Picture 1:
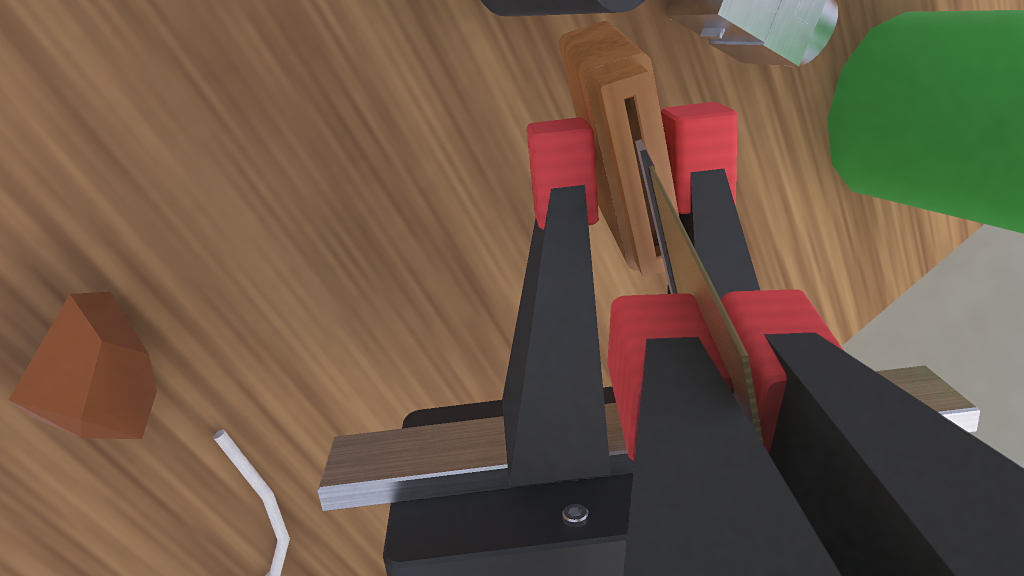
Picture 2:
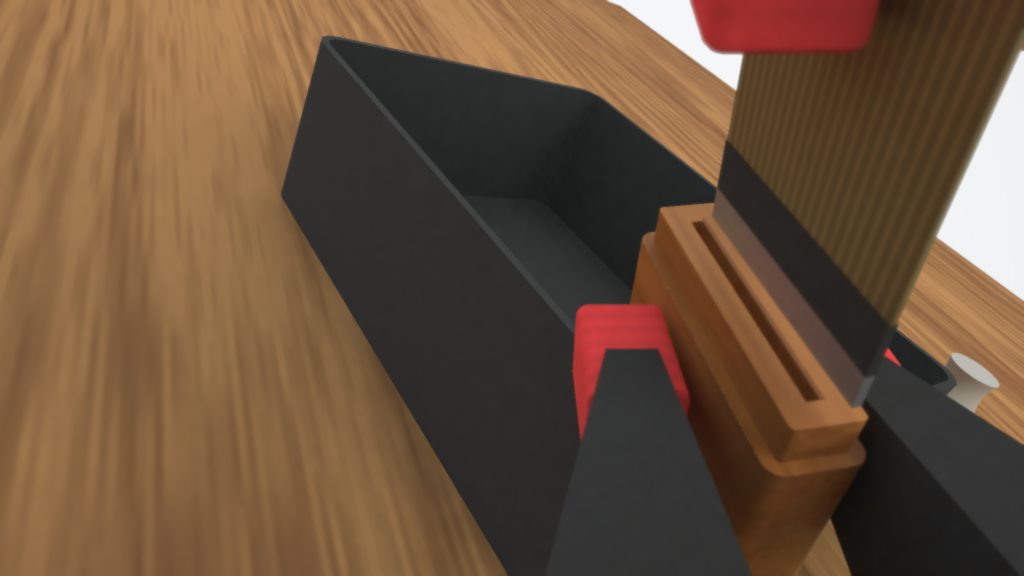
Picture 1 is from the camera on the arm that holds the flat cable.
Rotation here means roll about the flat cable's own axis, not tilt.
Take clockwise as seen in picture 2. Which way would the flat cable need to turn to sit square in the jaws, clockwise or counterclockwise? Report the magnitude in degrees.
16 deg clockwise
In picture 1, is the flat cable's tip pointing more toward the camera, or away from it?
away
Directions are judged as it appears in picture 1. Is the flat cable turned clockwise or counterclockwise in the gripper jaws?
counterclockwise
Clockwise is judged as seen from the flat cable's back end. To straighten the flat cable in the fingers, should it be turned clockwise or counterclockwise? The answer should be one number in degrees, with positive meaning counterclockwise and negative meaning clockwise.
-16
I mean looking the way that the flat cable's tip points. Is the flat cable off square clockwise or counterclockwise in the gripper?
counterclockwise
